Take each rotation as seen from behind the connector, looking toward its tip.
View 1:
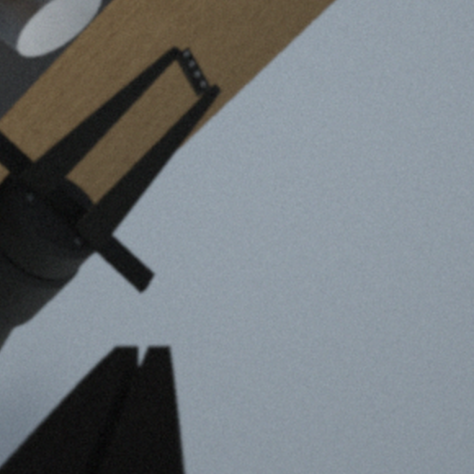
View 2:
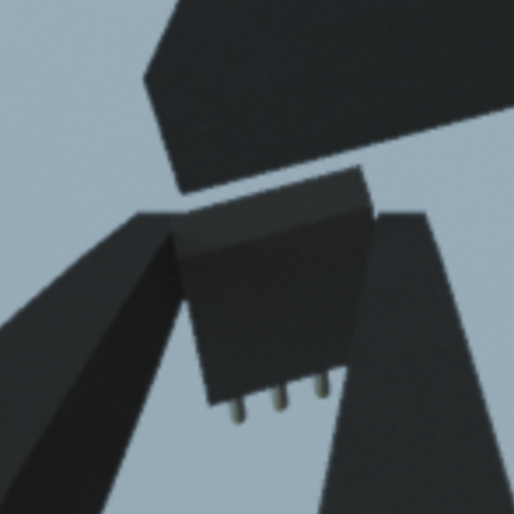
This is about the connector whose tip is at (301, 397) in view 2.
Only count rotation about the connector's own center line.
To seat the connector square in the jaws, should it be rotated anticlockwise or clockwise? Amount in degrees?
Clockwise, 17°

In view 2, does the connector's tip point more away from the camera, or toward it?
Away

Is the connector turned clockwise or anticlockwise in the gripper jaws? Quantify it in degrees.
Anticlockwise, 17°
